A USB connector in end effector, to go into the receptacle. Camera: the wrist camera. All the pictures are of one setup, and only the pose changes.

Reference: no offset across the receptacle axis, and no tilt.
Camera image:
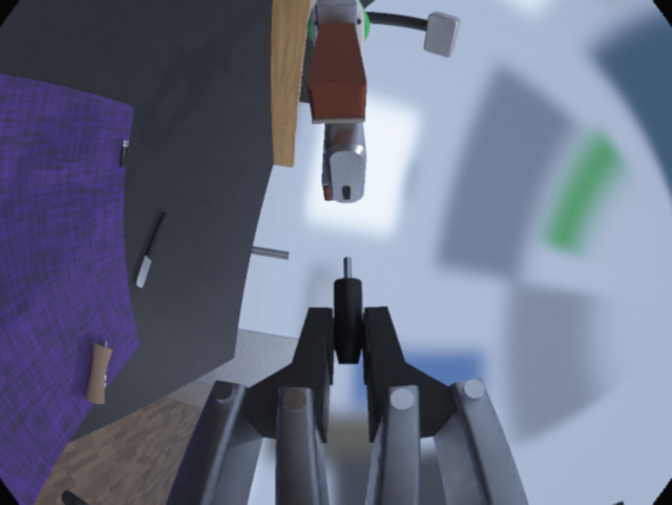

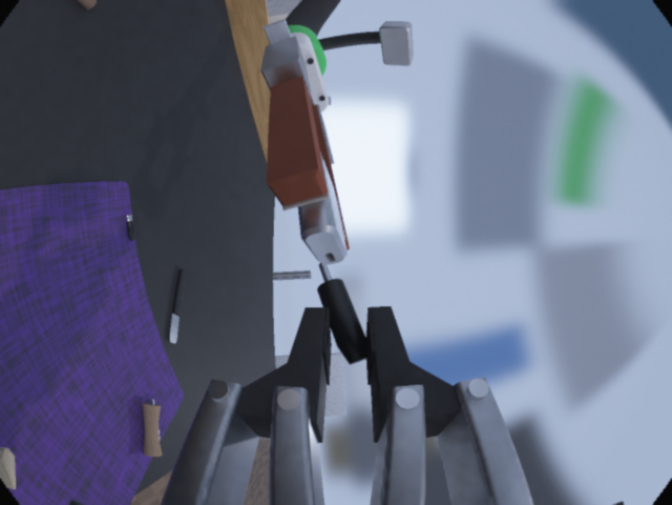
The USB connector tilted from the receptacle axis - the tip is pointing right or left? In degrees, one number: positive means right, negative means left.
-10
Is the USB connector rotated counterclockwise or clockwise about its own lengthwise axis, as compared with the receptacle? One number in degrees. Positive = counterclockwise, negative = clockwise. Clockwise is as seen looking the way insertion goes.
-8
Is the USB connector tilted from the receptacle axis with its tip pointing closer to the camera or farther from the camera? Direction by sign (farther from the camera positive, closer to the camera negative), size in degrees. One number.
3
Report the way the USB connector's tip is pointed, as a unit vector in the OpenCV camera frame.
[-0.34, -0.82, 0.46]

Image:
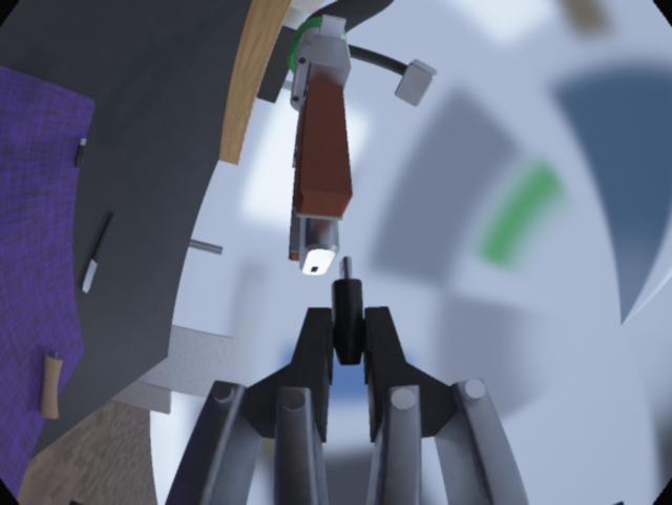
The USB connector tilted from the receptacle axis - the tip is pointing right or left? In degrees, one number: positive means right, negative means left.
0
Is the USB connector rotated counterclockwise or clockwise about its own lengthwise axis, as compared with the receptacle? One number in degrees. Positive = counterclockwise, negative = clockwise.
3
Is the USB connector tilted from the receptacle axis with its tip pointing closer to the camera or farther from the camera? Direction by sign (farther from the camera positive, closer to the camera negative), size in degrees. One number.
-4
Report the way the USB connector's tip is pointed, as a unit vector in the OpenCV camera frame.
[-0.03, -0.95, 0.32]

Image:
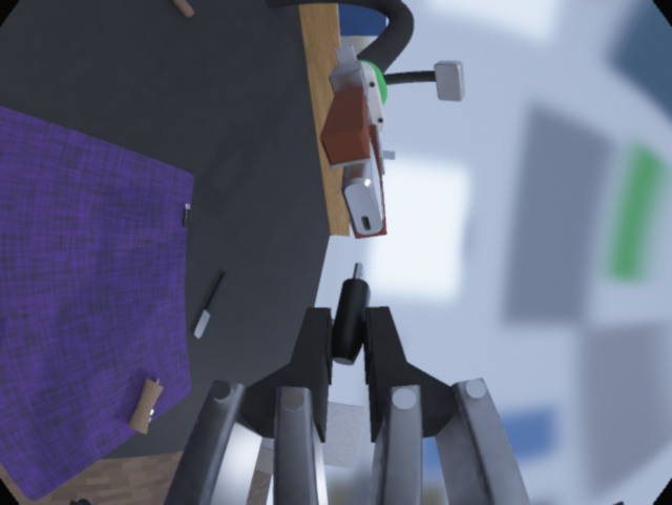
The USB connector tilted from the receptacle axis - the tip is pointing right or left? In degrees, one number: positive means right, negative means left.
7
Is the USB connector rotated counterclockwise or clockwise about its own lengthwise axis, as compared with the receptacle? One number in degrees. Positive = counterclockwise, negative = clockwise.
-2
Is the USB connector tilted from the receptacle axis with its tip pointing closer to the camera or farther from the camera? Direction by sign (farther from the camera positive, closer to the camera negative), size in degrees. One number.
0
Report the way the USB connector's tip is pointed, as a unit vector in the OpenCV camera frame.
[0.20, -0.77, 0.61]

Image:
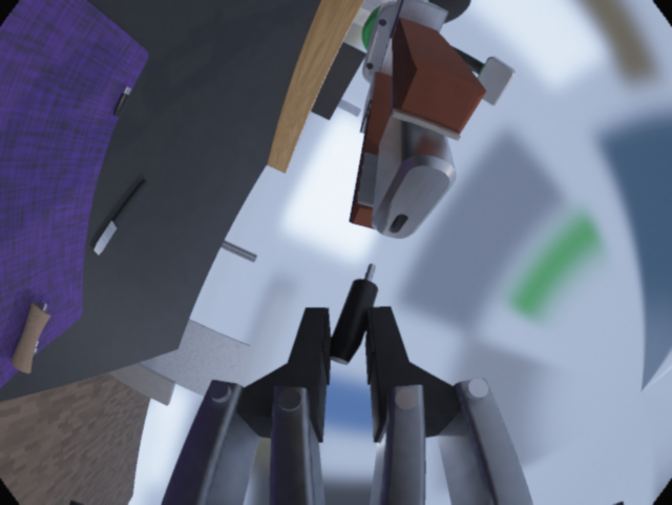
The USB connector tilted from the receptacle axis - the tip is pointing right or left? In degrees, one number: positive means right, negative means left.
9
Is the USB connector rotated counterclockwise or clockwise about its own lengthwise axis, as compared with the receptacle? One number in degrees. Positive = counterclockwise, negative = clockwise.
6
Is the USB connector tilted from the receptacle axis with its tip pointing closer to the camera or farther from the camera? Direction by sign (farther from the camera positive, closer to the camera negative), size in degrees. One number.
7
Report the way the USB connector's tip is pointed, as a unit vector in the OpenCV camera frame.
[0.34, -0.77, 0.54]

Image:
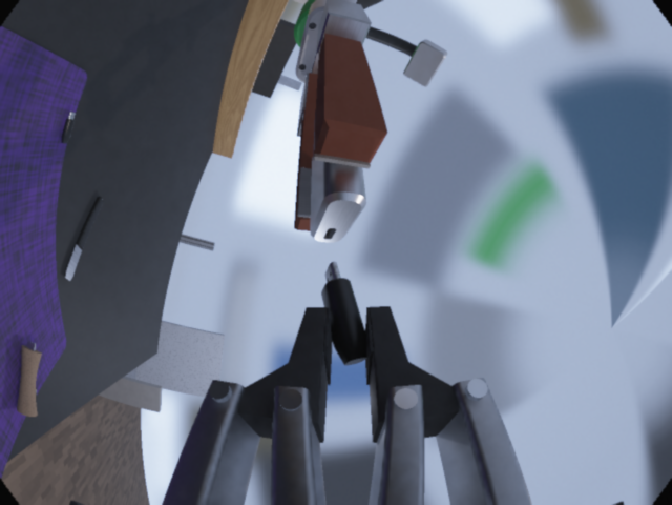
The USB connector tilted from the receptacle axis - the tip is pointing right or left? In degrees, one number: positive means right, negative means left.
-11
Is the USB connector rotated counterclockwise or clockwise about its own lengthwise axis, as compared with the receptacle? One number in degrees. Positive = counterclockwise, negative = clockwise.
-3
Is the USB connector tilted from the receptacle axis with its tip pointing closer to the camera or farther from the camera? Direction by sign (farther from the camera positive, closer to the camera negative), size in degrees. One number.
13
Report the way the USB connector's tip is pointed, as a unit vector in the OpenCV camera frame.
[-0.23, -0.80, 0.56]

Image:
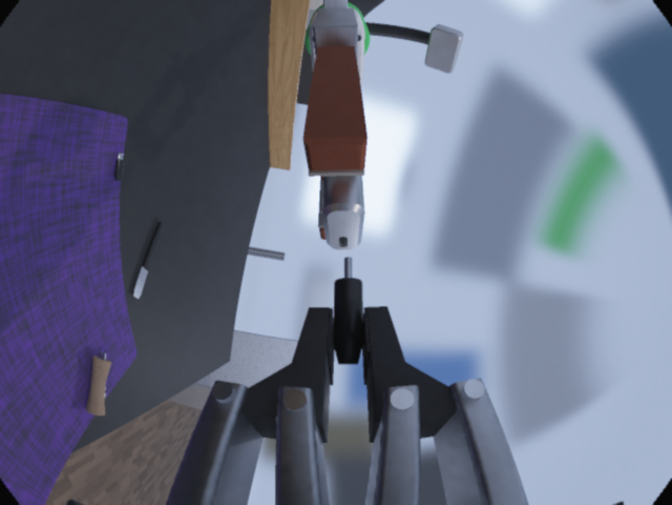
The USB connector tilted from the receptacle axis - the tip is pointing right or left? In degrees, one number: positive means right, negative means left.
0
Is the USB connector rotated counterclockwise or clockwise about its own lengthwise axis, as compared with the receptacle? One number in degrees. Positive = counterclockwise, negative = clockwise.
1
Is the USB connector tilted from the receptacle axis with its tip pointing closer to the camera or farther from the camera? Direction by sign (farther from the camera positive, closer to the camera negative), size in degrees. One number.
0
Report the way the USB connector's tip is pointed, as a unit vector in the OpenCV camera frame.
[0.01, -0.92, 0.39]

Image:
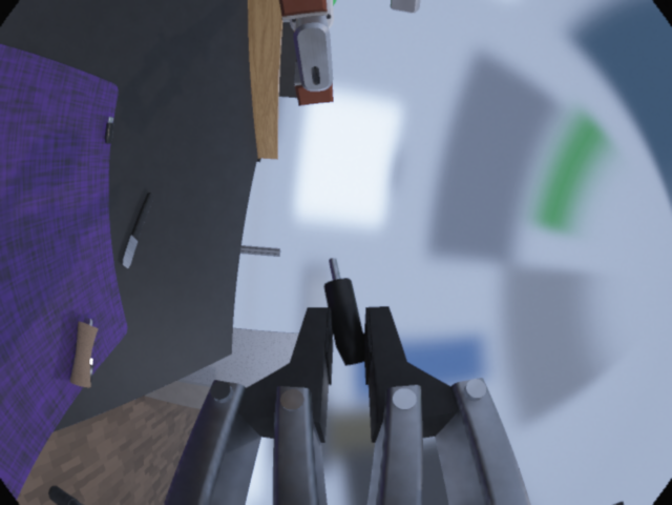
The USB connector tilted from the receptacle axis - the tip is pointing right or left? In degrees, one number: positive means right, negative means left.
-7
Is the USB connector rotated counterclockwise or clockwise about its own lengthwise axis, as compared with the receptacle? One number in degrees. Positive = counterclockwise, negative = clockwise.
3
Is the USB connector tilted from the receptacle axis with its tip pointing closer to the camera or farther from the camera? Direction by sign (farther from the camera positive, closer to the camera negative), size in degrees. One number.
-1
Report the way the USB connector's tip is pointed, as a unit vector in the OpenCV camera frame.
[-0.20, -0.92, 0.35]
